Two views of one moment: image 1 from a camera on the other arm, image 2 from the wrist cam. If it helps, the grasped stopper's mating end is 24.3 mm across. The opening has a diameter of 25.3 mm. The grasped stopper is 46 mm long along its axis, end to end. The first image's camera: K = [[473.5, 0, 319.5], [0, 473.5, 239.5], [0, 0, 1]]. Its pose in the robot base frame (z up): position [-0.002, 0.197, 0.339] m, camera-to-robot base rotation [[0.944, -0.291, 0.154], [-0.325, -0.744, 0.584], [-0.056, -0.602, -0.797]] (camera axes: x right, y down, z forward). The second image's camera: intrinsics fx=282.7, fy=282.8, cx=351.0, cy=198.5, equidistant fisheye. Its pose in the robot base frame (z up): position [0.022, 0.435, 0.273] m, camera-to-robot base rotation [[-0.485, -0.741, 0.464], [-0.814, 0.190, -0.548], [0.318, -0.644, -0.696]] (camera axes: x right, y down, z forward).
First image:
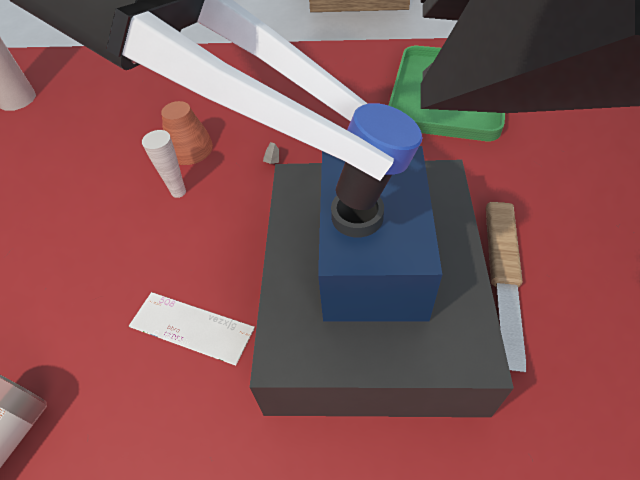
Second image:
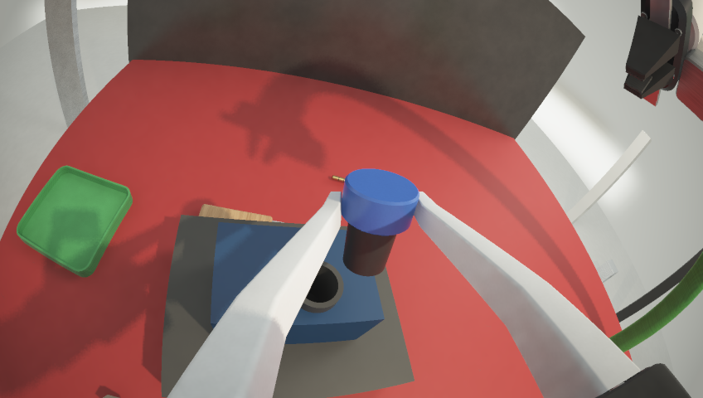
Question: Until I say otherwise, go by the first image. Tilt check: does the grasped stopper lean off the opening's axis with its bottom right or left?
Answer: Left
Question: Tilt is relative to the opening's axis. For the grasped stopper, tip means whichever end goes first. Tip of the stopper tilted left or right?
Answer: Left
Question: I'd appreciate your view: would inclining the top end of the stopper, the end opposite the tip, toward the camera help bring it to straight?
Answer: Yes
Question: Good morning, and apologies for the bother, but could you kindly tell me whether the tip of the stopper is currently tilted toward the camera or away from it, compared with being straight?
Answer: Toward
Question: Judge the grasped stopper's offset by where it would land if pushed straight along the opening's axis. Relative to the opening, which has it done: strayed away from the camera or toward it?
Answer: toward
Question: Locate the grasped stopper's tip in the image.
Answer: [356, 194]
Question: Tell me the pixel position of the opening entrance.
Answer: [357, 207]
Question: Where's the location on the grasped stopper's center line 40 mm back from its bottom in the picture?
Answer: [384, 134]
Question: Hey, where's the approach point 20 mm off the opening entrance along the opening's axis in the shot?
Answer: [357, 184]
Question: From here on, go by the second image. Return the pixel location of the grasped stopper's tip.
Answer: [364, 261]
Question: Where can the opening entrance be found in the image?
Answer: [317, 283]
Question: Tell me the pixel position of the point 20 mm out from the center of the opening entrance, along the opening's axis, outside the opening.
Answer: [326, 268]
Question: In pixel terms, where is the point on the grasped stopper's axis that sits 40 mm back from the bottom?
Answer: [380, 194]
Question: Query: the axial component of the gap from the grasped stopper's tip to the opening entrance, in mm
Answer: 30.8 mm
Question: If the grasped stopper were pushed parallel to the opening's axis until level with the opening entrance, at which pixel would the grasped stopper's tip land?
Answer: [346, 284]
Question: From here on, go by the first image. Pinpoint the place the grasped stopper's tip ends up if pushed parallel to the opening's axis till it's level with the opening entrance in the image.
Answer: [355, 230]
